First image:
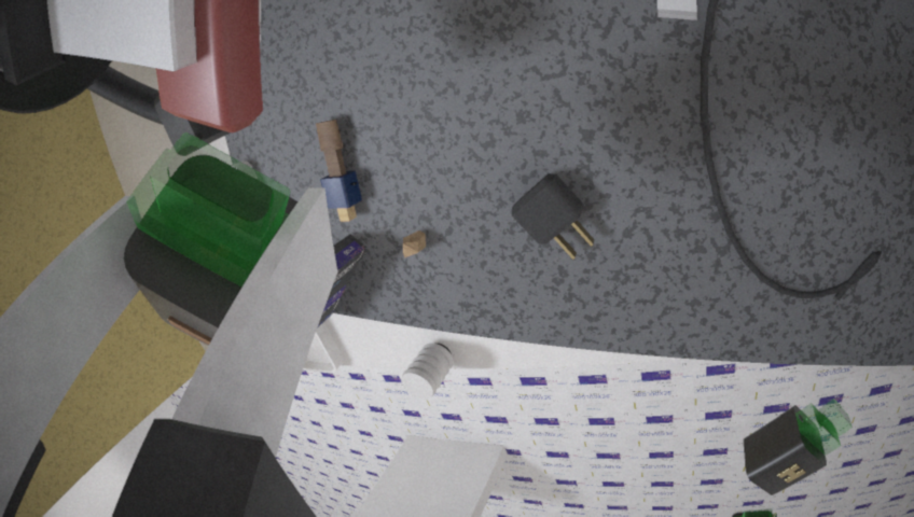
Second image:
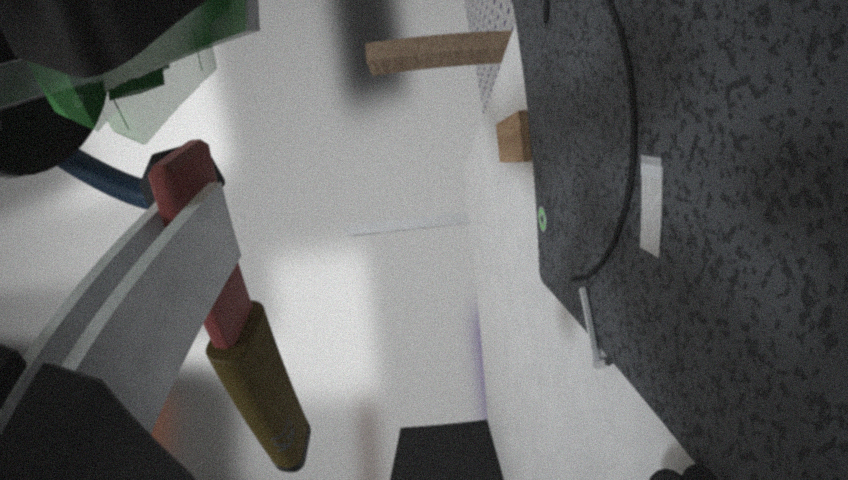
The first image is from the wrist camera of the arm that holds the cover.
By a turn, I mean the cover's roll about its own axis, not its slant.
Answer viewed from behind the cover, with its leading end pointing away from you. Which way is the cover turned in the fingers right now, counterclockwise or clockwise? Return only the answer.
Counterclockwise

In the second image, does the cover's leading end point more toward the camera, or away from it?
Away

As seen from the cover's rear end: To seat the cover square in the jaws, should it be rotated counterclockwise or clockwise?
Clockwise

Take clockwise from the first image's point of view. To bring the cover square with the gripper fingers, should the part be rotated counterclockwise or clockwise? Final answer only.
Counterclockwise

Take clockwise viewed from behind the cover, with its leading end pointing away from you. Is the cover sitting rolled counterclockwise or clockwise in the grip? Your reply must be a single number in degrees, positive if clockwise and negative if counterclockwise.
-16
